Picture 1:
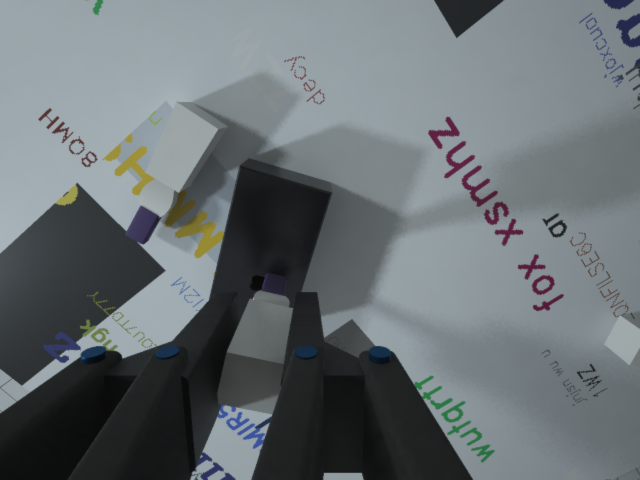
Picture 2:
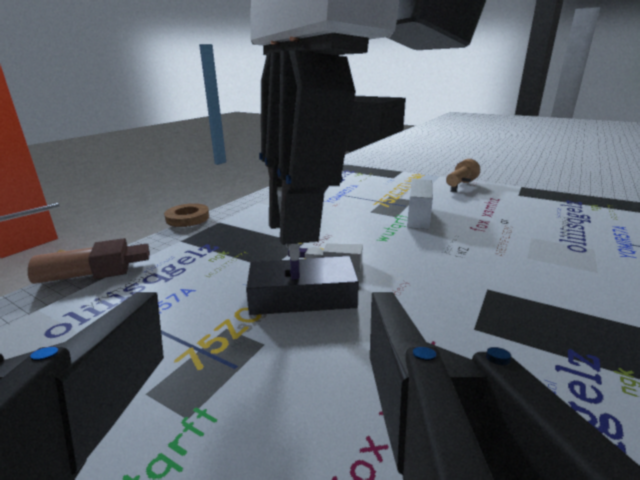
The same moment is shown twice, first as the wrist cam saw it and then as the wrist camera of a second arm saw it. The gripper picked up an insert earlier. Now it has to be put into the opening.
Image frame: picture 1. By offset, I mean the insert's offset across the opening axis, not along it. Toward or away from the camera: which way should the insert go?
Away from the camera
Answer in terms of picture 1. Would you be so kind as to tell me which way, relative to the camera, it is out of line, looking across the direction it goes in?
Toward the camera
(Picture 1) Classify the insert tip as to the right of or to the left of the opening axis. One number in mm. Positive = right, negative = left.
4.2
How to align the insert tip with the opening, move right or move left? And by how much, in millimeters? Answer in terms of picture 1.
Left, 4.2 mm
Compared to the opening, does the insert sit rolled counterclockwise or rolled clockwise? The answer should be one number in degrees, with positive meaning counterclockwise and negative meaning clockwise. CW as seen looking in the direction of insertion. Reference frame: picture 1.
1
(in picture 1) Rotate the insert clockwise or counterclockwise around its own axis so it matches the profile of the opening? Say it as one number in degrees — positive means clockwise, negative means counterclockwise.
1
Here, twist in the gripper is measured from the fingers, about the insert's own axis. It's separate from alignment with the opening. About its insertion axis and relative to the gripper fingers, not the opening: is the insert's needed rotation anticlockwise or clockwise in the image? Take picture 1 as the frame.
anticlockwise
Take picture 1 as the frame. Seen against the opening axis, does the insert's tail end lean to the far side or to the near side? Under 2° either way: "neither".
neither
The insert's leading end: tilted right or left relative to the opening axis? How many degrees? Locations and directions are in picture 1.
Left, 1°
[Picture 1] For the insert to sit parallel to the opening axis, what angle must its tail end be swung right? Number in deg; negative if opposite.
-1
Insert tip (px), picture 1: (275, 280)
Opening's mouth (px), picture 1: (263, 285)
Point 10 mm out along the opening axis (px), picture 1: (259, 297)
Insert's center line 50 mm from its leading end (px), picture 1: (258, 362)
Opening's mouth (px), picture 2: (290, 273)
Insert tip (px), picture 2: (295, 275)
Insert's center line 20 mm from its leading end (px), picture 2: (294, 249)
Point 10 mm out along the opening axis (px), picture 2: (289, 260)
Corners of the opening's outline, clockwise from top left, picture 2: (284, 269), (295, 269), (295, 276), (285, 277)
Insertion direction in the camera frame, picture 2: [0.01, 0.91, 0.42]
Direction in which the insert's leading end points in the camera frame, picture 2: [0.01, 0.90, 0.43]
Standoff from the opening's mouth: 0.2 mm
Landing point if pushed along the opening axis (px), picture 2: (295, 276)
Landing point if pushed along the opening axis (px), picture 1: (275, 280)
